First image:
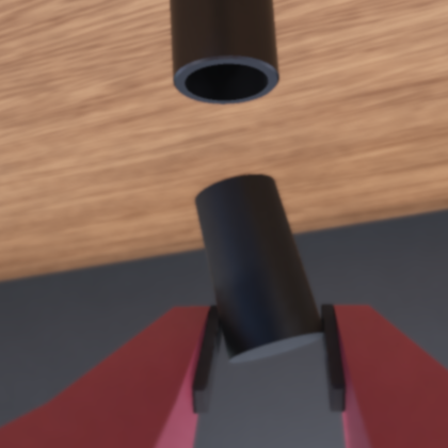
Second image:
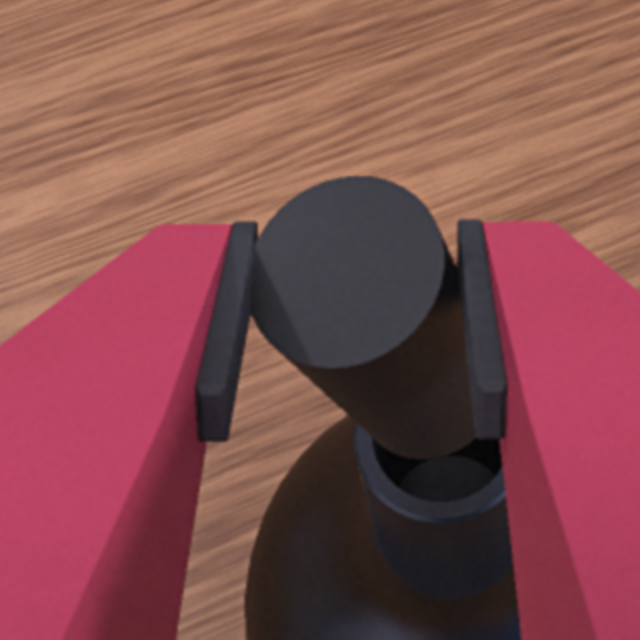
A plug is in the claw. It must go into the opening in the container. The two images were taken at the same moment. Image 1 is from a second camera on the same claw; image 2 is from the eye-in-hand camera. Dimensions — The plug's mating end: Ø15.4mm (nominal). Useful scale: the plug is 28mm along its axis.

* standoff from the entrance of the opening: 22.6 mm
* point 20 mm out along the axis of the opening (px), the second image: (433, 355)
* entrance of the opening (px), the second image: (441, 432)

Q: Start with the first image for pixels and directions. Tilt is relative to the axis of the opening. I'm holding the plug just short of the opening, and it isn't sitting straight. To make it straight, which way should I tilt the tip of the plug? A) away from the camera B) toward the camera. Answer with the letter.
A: B
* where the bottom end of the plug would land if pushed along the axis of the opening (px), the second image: (437, 468)
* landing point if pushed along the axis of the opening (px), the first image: (227, 73)
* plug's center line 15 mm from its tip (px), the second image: (386, 327)

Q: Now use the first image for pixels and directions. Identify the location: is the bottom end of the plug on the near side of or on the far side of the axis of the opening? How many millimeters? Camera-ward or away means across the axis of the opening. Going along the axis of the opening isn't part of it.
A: 4.1 mm to the near side

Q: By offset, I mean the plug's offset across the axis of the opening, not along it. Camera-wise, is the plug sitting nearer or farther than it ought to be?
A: nearer
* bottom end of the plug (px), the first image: (235, 192)

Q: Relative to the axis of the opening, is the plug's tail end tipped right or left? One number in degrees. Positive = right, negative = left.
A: 11
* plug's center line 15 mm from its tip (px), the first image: (257, 273)

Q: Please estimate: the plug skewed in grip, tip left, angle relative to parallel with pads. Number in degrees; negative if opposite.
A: 15
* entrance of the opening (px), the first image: (226, 83)
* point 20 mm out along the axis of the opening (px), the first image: (233, 185)
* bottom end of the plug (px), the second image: (427, 383)
